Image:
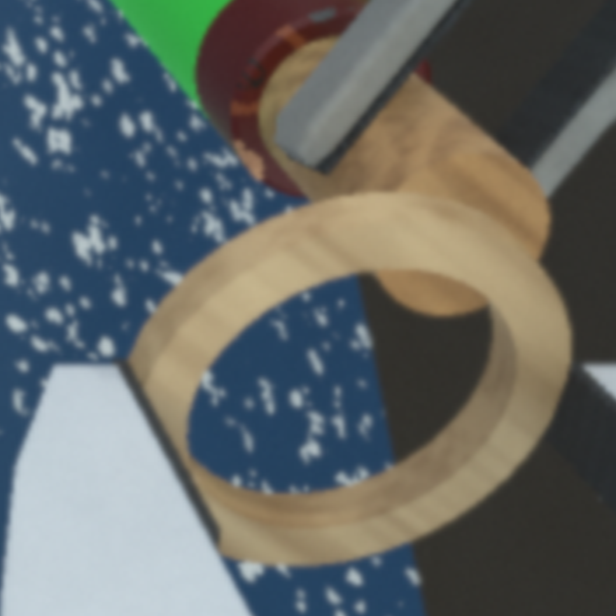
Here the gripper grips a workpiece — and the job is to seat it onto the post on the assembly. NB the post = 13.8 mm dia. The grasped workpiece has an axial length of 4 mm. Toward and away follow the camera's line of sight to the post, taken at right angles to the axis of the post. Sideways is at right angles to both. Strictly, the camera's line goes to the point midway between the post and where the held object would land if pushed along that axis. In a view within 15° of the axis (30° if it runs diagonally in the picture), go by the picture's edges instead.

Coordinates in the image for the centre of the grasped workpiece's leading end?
[331, 371]
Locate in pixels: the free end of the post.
[460, 235]
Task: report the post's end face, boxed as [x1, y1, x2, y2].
[373, 153, 548, 314]
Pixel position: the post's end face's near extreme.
[412, 176]
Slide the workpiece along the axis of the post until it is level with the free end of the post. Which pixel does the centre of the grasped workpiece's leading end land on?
[300, 329]
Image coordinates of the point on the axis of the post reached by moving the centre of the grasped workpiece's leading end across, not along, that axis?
[499, 274]
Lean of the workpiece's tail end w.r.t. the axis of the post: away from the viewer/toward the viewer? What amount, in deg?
9.1° away
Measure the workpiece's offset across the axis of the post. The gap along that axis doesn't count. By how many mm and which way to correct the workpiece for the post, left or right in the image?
14 mm right
